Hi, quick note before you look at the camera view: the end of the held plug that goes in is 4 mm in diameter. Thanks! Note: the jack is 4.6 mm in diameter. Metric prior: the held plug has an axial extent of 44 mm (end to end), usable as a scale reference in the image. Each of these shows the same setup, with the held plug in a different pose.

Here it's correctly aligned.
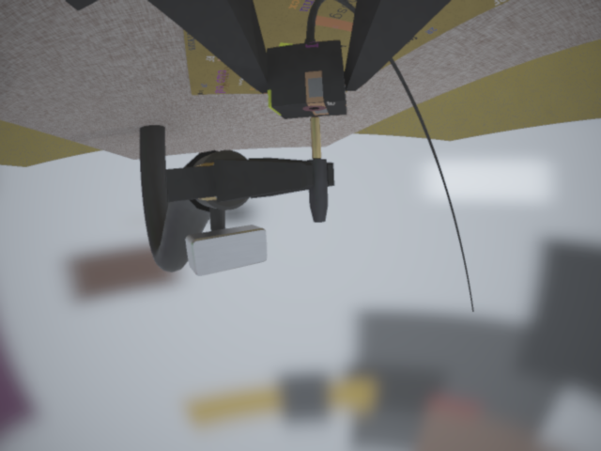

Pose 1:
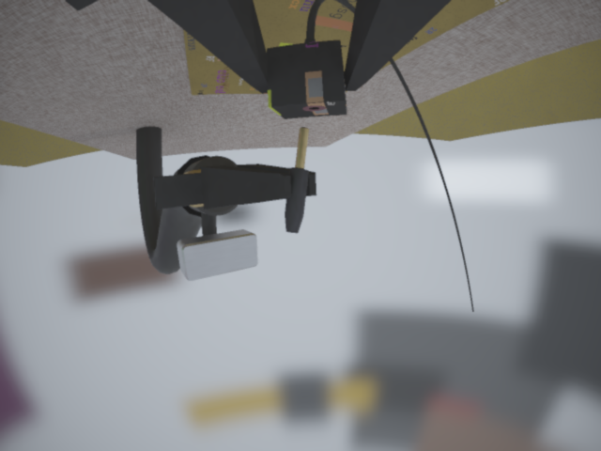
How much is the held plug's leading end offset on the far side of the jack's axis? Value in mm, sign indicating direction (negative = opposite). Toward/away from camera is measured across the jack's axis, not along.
1.3
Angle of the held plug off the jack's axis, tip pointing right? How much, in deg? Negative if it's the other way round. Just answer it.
9
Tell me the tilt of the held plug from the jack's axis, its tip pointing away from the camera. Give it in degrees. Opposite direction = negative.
6
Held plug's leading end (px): (304, 127)
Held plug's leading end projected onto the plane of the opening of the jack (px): (303, 109)
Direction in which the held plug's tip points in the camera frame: [0.12, -0.99, -0.08]
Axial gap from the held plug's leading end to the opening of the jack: 8.0 mm

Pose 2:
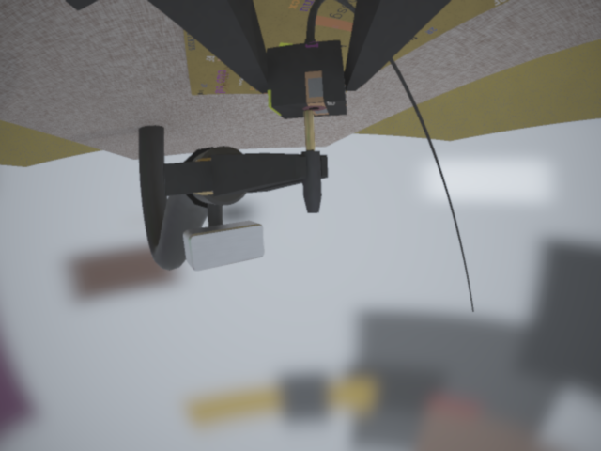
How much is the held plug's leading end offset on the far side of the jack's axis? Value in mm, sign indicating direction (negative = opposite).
2.1
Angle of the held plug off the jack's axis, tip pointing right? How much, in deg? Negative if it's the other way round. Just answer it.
0
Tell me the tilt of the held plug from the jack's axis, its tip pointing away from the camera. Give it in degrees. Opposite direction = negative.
0
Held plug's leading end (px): (308, 110)
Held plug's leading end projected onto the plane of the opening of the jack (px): (308, 109)
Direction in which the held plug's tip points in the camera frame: [-0.05, -0.98, -0.18]
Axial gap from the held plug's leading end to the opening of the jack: 0.2 mm
